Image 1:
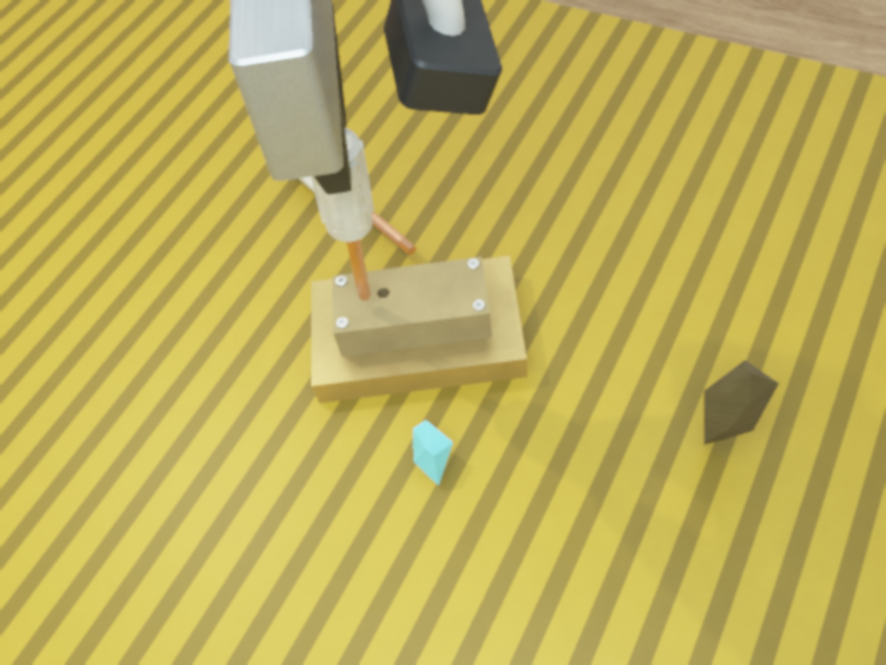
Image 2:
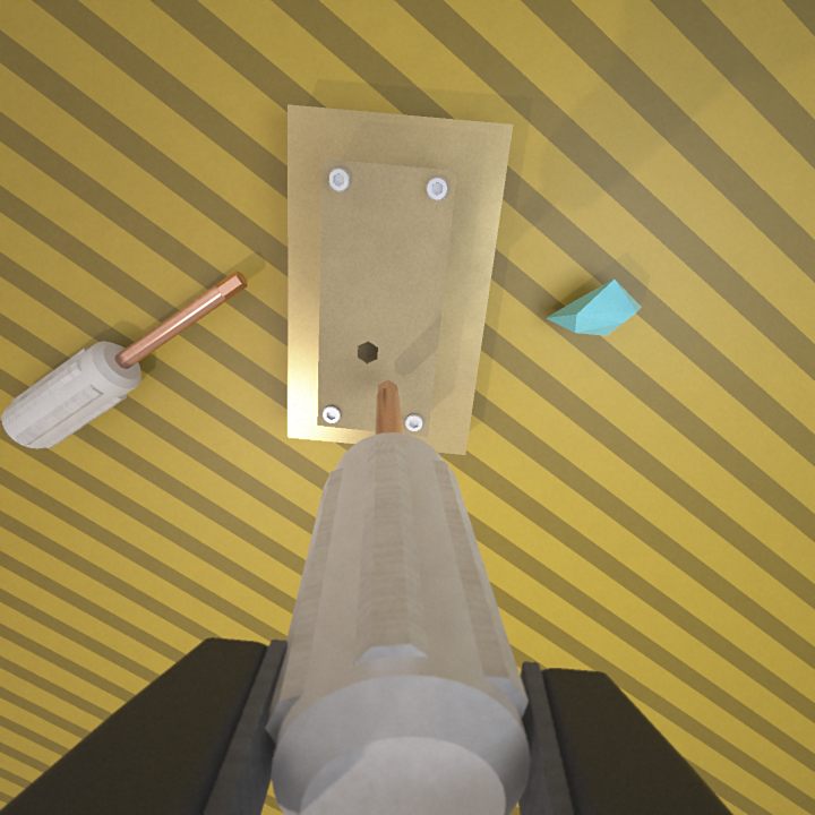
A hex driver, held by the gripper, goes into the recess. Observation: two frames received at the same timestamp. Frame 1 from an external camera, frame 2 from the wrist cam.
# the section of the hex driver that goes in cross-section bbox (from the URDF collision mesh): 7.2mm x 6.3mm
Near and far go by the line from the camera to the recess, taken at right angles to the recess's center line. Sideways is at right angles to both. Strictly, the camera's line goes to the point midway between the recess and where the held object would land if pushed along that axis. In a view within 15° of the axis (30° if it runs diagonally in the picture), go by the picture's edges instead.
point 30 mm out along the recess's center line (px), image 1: (374, 259)
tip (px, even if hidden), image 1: (364, 296)
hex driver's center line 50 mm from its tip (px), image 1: (353, 244)
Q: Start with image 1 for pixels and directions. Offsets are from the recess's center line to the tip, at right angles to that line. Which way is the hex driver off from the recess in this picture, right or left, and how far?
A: Left, 11 mm
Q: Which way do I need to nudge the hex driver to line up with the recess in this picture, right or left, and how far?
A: Right, 11 mm
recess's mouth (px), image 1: (383, 292)
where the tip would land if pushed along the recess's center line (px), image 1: (367, 306)
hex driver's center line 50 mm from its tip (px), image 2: (389, 449)
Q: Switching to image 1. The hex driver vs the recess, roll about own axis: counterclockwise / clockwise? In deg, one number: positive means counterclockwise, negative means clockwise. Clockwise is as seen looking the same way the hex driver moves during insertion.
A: 2
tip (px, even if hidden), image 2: (387, 389)
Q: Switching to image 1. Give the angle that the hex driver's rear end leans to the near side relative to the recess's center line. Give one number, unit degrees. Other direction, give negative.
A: 6
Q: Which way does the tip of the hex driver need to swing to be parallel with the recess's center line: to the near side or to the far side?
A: near side
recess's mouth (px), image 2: (367, 352)
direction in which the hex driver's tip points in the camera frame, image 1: [0.04, 0.49, 0.87]
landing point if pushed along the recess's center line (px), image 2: (390, 380)
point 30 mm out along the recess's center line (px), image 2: (354, 379)
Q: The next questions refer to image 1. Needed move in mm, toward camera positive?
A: -7 mm
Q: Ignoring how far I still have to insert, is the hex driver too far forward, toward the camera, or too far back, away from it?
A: It's too far forward.
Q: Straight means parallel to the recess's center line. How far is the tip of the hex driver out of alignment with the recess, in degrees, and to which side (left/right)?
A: 2 degrees, left
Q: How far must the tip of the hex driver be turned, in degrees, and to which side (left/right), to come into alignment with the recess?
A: 2 degrees, right
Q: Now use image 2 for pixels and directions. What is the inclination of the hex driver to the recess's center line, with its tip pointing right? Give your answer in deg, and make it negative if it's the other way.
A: -4
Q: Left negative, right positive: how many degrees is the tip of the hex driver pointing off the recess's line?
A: -4°
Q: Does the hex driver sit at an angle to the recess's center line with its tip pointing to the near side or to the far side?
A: far side
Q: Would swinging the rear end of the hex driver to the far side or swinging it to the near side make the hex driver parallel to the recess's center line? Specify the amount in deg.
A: far side, 5°
